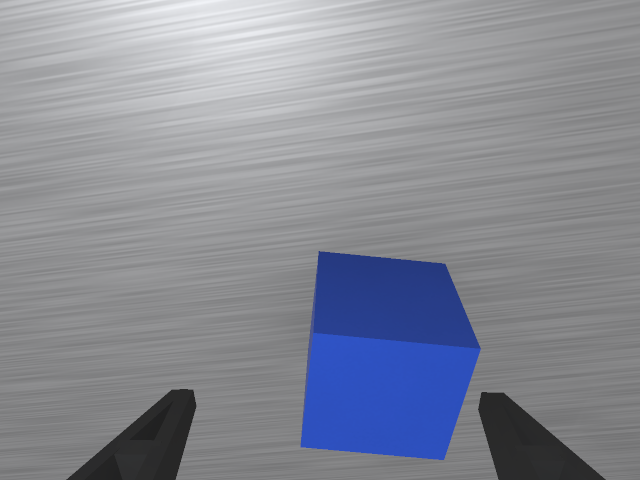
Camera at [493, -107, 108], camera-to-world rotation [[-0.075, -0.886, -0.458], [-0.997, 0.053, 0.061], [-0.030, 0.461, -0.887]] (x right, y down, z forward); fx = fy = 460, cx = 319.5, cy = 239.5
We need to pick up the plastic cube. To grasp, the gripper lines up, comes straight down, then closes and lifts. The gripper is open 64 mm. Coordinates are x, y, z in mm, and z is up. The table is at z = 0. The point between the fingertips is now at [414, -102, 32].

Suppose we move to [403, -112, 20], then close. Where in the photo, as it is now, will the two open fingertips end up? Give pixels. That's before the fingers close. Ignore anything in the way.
[252, 390] and [501, 393]

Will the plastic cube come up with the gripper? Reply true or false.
true
